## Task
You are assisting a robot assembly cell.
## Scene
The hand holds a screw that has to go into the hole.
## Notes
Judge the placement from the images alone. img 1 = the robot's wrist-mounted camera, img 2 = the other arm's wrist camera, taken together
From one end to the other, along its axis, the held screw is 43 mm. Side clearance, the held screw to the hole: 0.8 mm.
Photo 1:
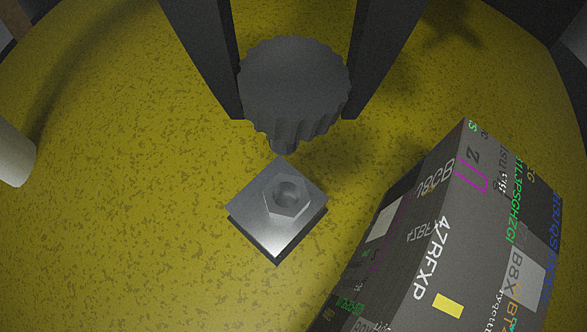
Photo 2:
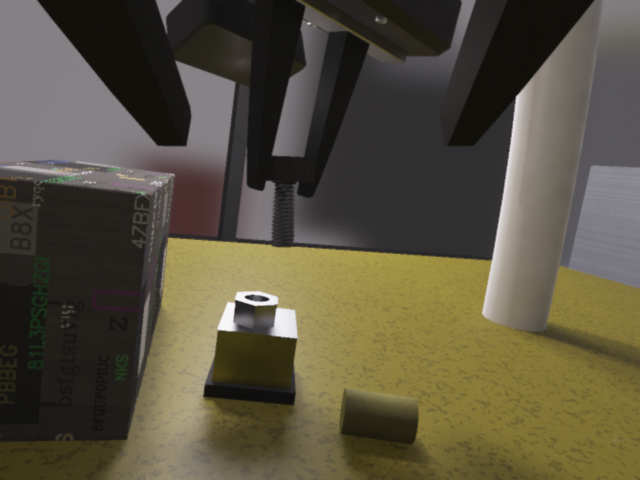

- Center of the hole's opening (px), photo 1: [286, 194]
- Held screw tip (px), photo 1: [283, 142]
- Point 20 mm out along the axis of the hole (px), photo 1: [287, 179]
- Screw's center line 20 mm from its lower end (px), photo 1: [287, 117]
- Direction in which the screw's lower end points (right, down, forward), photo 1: [-0.11, 0.32, 0.94]
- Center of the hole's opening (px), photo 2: [257, 298]
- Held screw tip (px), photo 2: [282, 245]
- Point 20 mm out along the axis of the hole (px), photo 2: [262, 260]
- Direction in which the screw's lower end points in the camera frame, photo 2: [-0.03, 0.99, 0.12]
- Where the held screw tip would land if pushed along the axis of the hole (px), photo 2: [274, 304]
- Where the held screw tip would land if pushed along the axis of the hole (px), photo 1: [282, 172]
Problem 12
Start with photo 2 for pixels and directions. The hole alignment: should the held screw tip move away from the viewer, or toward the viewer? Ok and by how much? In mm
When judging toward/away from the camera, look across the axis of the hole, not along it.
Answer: 7.4 mm away
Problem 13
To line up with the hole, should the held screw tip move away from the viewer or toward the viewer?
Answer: Away
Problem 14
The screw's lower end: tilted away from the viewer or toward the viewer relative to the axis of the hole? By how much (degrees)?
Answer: 1° toward
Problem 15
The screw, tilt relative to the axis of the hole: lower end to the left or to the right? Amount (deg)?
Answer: 6° right
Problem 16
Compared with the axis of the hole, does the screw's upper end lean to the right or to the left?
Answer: Left
